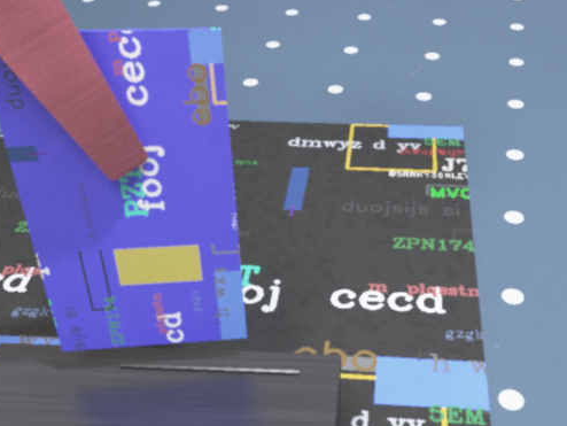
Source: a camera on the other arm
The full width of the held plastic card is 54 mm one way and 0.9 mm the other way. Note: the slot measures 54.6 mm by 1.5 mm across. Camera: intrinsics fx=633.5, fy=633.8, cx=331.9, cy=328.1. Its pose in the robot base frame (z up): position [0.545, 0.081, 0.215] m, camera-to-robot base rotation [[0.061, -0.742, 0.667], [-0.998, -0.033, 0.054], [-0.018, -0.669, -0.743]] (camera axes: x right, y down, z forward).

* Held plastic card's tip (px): (156, 344)
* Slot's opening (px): (208, 369)
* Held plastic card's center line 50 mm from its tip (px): (127, 183)
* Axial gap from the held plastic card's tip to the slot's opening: 7.8 mm
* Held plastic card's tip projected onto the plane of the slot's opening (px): (160, 364)
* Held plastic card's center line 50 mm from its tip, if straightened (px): (123, 187)
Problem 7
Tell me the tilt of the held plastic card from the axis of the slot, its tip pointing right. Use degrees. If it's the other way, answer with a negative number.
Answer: -1
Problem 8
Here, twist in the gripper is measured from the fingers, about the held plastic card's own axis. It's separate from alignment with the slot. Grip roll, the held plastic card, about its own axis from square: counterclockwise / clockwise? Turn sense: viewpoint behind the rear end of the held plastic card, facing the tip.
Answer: Clockwise
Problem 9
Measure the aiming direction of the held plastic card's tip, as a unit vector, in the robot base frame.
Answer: [-0.27, 0.00, -0.96]
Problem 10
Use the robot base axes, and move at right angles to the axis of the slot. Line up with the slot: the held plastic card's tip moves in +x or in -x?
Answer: -x
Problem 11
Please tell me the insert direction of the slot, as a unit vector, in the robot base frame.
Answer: [-0.21, 0.00, -0.98]
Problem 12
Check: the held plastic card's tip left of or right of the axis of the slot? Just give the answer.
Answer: Left
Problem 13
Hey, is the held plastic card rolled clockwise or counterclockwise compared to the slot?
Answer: Counterclockwise
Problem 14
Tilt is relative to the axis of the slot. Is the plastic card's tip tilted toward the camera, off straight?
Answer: Yes.
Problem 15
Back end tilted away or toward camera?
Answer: away
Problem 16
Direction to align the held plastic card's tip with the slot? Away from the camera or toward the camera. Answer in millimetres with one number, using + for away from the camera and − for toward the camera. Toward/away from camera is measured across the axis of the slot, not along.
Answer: -7.1
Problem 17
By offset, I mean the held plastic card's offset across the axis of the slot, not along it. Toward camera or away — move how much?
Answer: 7.1 mm toward the camera.
